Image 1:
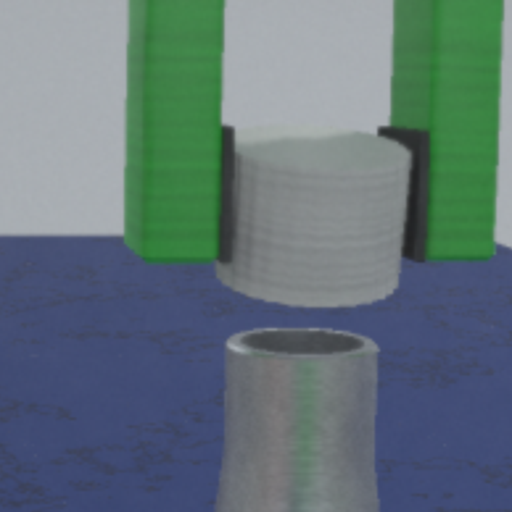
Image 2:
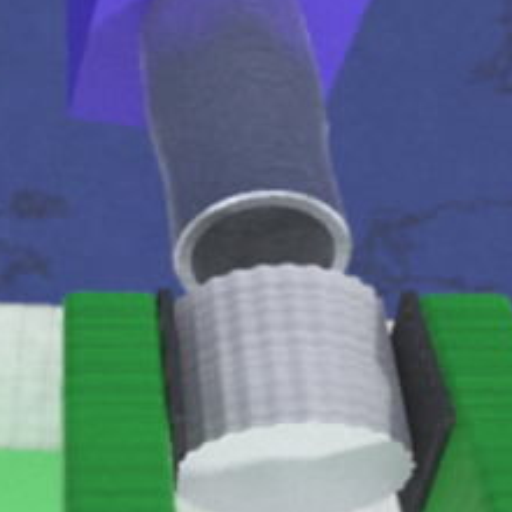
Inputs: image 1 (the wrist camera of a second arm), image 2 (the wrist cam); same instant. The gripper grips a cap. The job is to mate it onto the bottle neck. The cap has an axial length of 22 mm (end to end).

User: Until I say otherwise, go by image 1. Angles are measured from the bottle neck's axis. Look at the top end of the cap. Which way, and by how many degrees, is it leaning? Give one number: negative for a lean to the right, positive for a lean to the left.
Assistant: -3°
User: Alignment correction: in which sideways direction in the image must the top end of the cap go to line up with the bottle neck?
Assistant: Left
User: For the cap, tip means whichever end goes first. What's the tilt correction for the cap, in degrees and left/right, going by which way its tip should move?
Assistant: 3° right
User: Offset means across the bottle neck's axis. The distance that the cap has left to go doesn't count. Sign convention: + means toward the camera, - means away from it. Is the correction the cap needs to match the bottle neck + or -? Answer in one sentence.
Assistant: The correction is -.
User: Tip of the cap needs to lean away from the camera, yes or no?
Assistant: No
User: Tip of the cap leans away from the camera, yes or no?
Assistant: Yes
